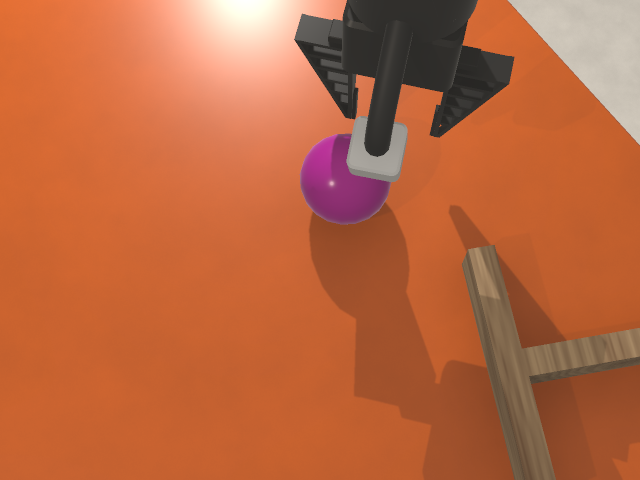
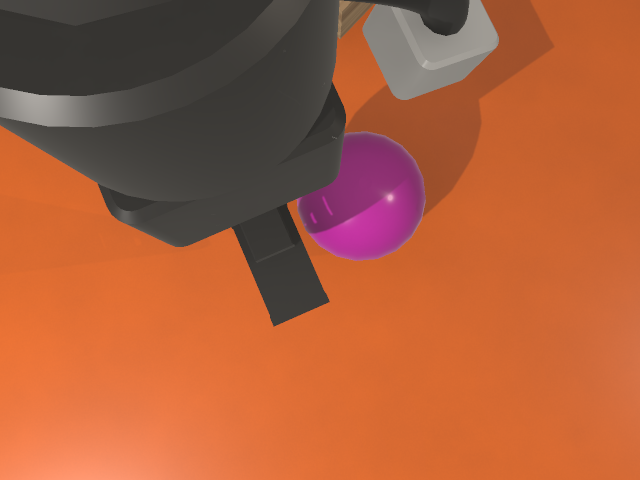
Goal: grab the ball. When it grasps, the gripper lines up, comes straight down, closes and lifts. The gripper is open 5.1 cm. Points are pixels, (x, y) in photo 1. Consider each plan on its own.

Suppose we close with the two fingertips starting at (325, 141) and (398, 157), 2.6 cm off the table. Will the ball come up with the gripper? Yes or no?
No

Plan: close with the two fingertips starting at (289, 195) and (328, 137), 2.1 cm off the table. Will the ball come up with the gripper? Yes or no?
No
